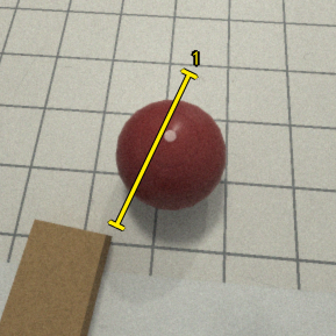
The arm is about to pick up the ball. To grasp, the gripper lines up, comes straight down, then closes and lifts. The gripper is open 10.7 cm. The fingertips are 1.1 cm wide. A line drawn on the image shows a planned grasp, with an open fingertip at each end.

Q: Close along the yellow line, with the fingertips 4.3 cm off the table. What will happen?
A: It's held firmly, and lifts cleanly.
